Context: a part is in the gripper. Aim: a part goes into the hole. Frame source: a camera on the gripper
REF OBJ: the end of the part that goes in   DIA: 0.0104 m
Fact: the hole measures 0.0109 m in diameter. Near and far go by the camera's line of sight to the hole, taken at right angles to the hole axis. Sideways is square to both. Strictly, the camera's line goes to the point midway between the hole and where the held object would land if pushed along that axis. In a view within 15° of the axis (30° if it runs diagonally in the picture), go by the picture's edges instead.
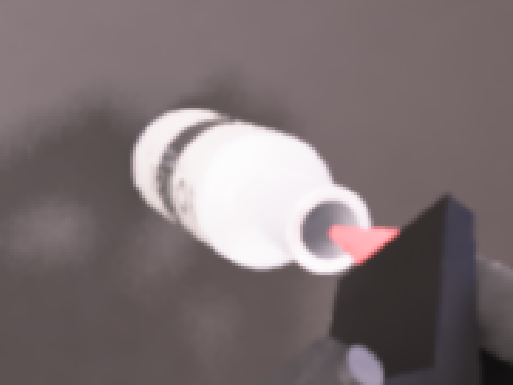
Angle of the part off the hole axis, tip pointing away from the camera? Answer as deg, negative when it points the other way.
0
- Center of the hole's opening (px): [330, 230]
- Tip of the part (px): [335, 232]
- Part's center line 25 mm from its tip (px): [394, 260]
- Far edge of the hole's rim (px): [356, 242]
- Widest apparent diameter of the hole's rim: 64 px
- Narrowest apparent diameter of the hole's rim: 58 px
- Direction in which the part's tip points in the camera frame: [-0.51, -0.11, 0.85]
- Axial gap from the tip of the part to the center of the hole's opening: 2.4 mm
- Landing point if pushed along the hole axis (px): [331, 230]
